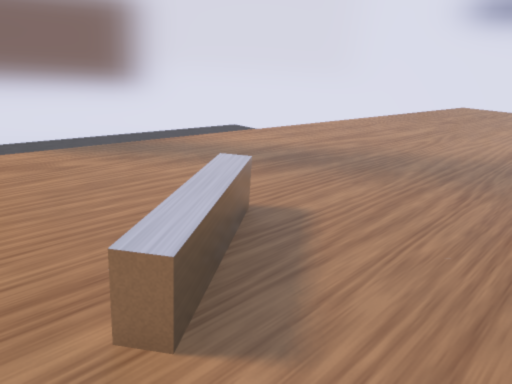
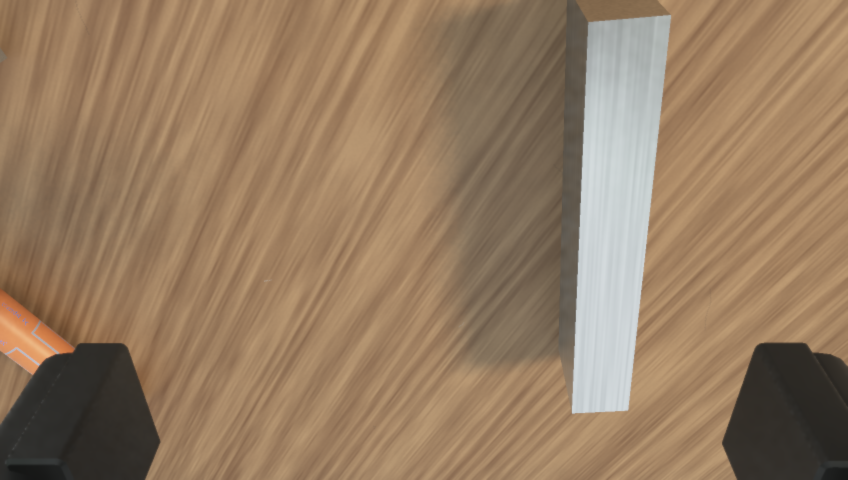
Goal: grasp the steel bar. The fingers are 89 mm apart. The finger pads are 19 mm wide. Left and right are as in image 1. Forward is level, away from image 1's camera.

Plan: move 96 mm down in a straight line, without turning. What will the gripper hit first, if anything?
The steel bar
